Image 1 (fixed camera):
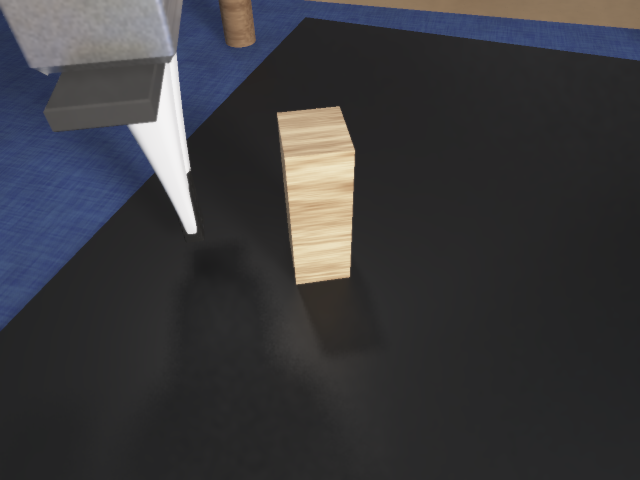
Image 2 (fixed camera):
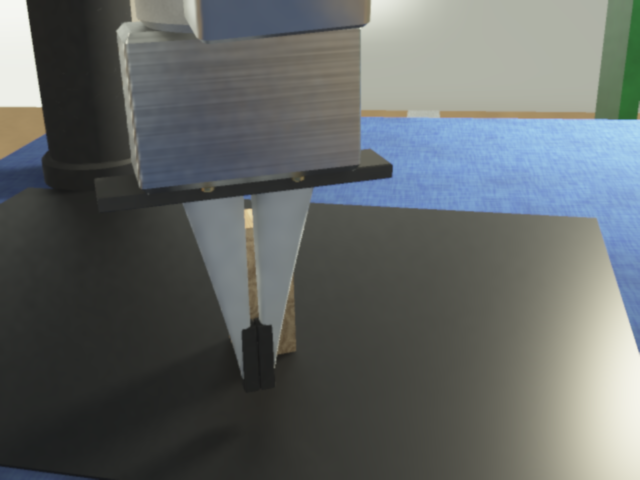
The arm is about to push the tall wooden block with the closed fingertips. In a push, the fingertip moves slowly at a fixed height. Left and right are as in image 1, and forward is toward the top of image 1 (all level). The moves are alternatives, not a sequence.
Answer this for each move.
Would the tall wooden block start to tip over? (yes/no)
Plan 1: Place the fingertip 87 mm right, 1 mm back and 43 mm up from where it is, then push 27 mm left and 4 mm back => yes
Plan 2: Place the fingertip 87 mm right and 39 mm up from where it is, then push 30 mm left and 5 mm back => yes
